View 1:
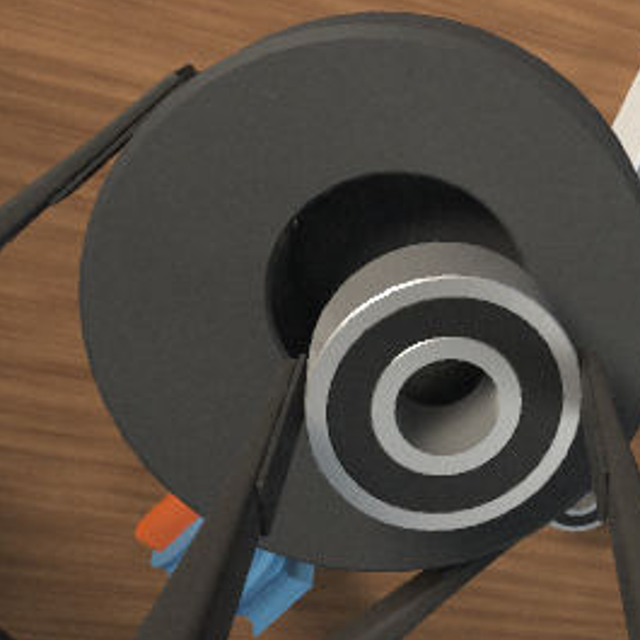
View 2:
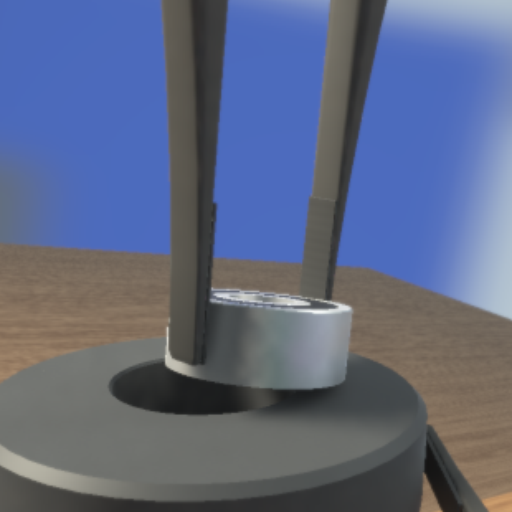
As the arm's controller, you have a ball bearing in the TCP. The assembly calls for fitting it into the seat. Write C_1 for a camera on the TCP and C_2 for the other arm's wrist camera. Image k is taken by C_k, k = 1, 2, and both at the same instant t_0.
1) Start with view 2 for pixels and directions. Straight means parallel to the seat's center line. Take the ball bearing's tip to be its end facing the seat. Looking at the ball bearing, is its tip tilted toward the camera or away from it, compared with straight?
toward

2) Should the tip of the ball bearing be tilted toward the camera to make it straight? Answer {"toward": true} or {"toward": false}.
{"toward": false}

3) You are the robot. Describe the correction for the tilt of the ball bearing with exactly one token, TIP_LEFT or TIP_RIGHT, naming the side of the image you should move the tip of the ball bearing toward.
TIP_RIGHT

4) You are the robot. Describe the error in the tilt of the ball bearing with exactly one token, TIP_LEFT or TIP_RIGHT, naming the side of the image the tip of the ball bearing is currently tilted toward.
TIP_LEFT

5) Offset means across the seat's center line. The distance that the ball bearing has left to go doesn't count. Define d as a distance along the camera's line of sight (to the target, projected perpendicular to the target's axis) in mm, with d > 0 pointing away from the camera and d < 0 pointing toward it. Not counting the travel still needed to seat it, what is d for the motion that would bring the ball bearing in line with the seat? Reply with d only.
1.5

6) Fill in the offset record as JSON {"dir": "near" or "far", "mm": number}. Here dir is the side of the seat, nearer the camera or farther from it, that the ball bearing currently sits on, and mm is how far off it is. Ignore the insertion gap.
{"dir": "near", "mm": 1.5}

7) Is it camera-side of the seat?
Yes.

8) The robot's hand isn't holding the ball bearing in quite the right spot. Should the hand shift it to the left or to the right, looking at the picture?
It should shift it to the left.
